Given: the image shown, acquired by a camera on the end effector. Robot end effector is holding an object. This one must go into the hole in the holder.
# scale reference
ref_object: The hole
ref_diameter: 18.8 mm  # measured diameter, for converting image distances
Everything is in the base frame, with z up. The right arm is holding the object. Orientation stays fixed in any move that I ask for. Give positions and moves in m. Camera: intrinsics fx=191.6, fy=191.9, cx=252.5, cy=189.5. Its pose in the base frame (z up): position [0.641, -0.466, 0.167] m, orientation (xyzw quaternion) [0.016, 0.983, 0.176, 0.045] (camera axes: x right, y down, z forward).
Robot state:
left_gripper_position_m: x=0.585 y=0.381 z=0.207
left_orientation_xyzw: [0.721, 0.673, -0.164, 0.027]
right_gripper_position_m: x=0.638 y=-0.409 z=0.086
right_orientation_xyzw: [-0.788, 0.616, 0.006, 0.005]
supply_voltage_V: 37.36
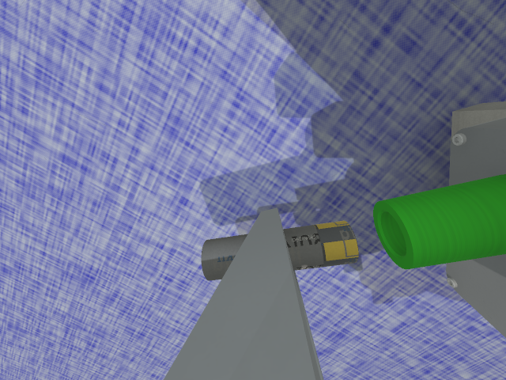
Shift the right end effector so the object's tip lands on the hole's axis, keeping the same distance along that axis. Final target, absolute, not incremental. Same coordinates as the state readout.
x=0.638 y=-0.409 z=0.086

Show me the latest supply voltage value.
37.36 V
